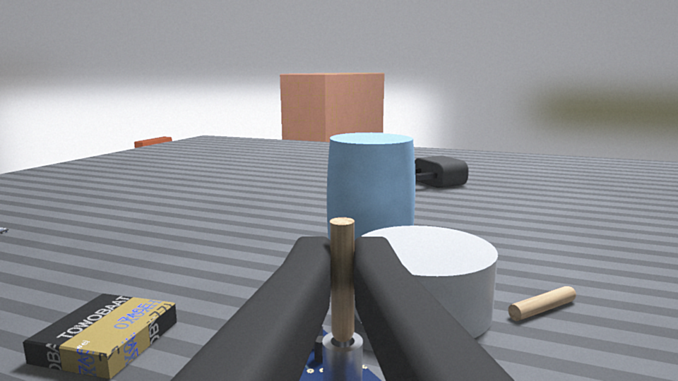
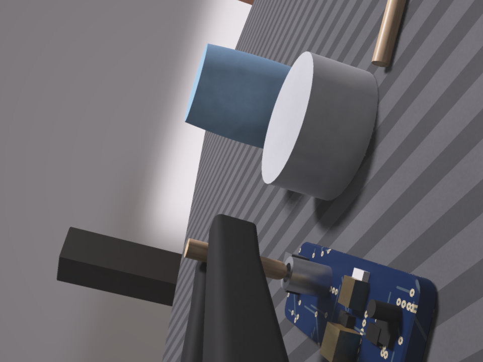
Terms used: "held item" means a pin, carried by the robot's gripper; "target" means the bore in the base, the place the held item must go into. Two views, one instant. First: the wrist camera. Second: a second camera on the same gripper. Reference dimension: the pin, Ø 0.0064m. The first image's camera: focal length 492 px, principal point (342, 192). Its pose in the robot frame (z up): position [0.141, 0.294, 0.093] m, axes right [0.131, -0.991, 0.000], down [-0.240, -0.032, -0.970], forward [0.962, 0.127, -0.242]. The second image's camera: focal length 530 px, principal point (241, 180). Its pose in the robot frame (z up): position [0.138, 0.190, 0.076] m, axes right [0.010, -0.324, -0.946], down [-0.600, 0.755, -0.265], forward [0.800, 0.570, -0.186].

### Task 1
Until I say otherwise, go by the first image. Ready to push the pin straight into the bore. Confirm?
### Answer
Yes. It's lined up and straight, so slide it straight in.
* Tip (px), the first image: (342, 340)
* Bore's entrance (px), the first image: (342, 340)
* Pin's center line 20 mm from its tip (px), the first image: (342, 273)
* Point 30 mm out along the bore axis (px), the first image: (342, 239)
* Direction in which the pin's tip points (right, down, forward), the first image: [0.01, 0.97, 0.24]
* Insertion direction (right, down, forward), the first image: [0.00, 0.97, 0.24]
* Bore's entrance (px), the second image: (286, 272)
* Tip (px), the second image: (286, 272)
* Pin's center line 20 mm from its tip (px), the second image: (230, 258)
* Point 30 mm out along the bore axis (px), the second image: (201, 251)
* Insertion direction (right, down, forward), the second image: [0.95, 0.26, 0.19]
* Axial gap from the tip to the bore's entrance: 0.02 cm
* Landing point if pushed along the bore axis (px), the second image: (286, 272)
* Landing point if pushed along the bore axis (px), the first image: (342, 340)
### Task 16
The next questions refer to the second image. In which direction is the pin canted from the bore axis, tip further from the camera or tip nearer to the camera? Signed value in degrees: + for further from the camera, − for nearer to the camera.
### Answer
0
